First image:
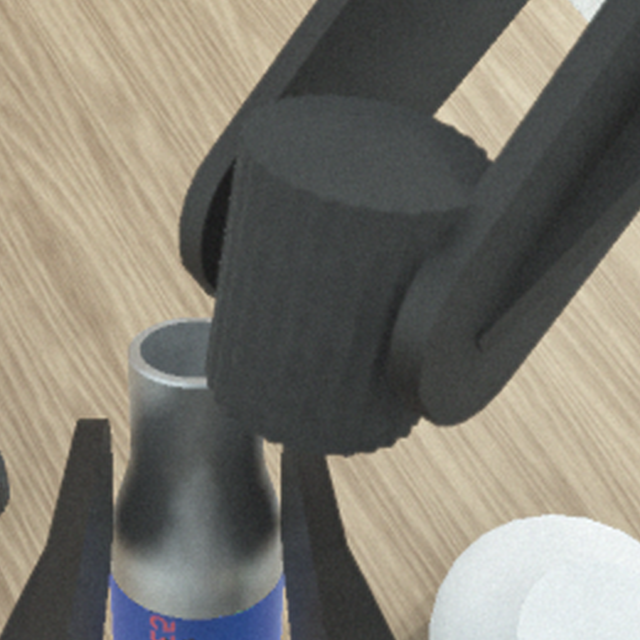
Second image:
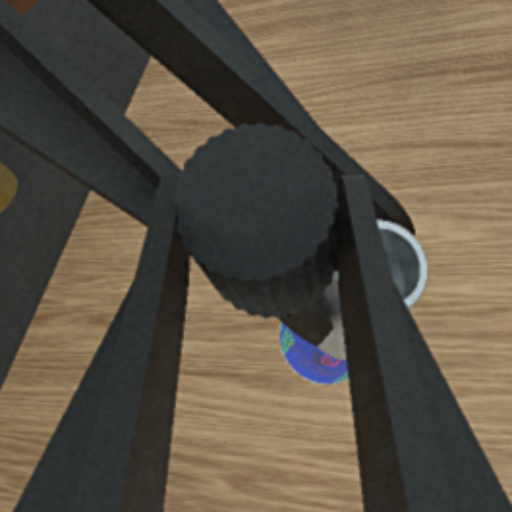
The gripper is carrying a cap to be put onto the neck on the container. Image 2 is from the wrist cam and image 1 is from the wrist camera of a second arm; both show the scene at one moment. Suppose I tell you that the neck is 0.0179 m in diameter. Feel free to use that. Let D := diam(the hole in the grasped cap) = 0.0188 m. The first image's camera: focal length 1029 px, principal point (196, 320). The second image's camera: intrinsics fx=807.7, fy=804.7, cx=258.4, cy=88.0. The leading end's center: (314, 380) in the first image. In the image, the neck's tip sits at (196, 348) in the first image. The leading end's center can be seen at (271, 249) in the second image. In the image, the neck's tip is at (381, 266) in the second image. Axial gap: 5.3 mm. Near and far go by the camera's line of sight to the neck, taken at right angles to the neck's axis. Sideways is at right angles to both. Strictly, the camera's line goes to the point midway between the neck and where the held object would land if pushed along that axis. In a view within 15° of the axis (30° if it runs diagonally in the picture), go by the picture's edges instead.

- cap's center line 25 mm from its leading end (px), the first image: (360, 182)
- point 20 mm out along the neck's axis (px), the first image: (196, 202)
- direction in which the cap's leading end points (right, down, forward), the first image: [-0.12, 0.81, 0.58]
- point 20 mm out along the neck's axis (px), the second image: (405, 236)
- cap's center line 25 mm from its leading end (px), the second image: (256, 206)
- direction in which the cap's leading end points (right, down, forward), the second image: [0.11, 0.44, 0.89]
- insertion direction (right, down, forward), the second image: [-0.06, 0.44, 0.90]
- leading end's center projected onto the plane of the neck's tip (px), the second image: (269, 256)
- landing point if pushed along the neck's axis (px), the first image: (311, 420)
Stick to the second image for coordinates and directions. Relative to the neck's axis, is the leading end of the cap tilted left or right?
right
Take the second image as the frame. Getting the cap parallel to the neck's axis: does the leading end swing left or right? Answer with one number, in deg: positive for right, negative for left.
-8.6
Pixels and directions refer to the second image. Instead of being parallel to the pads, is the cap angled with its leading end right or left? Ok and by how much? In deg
right, 6.1°
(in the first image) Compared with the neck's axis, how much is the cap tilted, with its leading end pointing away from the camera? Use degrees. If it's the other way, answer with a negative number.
6.9
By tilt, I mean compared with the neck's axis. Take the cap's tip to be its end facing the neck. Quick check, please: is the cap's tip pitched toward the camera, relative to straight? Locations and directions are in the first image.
No
